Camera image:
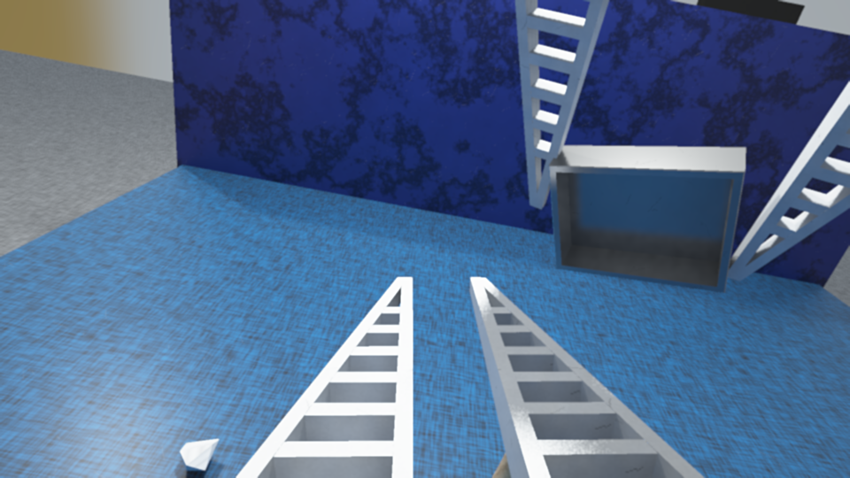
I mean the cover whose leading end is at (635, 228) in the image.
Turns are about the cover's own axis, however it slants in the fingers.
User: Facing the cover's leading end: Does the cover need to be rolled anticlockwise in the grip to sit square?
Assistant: No

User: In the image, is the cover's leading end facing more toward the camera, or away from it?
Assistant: Toward
